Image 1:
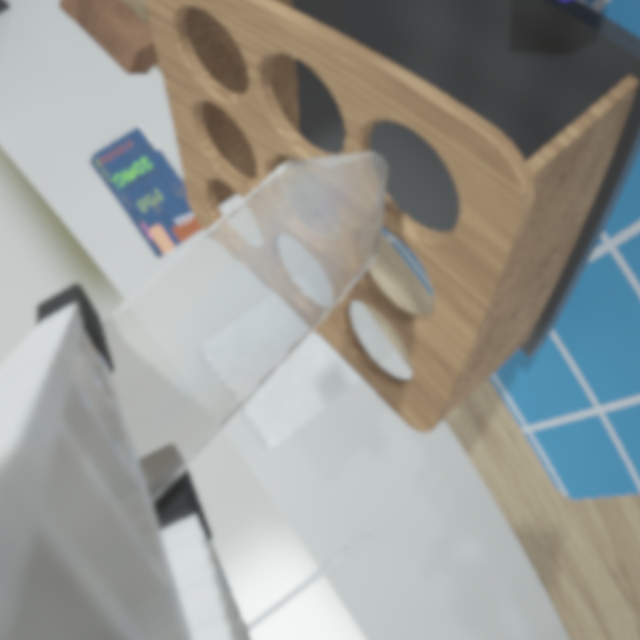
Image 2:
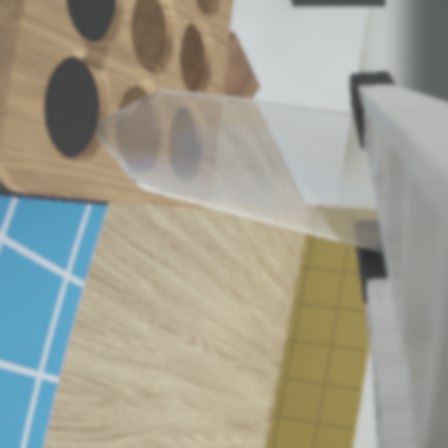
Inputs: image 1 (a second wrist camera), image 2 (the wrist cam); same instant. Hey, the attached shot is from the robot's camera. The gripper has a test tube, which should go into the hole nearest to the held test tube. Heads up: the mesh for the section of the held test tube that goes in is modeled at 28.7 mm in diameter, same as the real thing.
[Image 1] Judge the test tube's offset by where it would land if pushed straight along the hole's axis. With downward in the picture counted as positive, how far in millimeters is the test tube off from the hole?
-7.6 mm

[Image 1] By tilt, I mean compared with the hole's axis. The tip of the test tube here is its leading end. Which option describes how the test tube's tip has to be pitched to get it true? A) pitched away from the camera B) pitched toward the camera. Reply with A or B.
B

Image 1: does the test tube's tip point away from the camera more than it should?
yes

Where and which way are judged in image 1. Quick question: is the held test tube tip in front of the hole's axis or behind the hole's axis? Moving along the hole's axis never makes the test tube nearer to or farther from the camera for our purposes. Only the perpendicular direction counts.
in front

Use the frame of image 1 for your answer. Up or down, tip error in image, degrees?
Up 7.1°
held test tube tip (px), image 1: (375, 165)
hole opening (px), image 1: (406, 182)
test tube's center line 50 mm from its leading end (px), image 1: (260, 281)
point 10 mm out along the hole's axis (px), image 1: (380, 200)
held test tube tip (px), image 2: (104, 130)
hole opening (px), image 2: (80, 106)
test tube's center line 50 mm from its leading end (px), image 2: (229, 153)
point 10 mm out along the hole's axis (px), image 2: (105, 106)
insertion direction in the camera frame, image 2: [-0.96, -0.07, 0.28]
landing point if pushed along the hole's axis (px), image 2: (86, 130)
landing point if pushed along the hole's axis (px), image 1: (393, 152)

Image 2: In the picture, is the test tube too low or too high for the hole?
It's too low in the picture.
